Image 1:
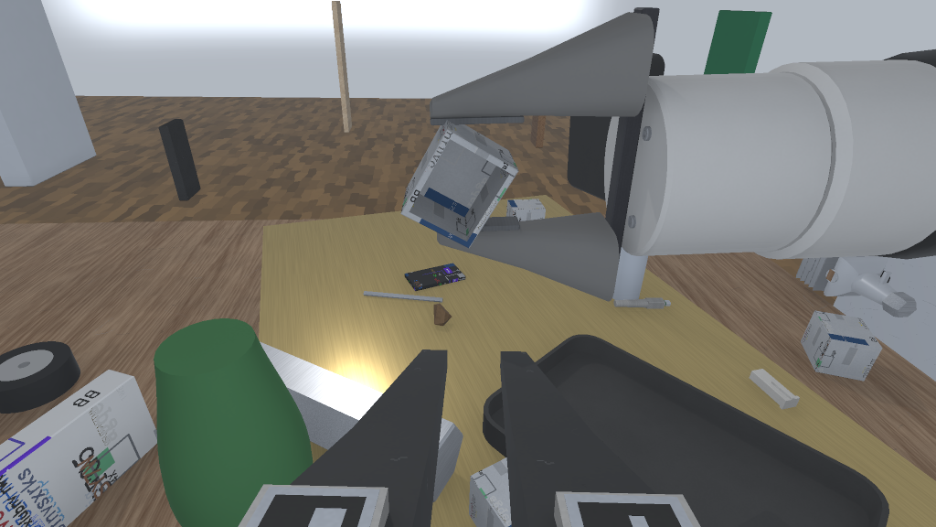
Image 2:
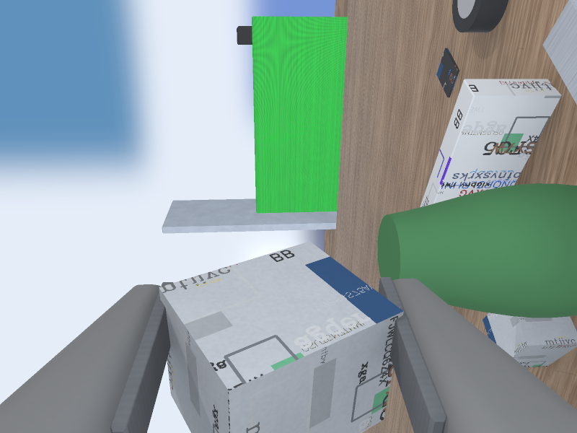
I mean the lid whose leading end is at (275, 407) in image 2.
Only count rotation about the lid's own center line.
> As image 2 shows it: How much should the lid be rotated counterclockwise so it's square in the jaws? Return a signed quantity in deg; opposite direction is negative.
-31

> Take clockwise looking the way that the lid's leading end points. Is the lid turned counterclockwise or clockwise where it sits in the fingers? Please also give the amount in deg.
counterclockwise, 31 deg
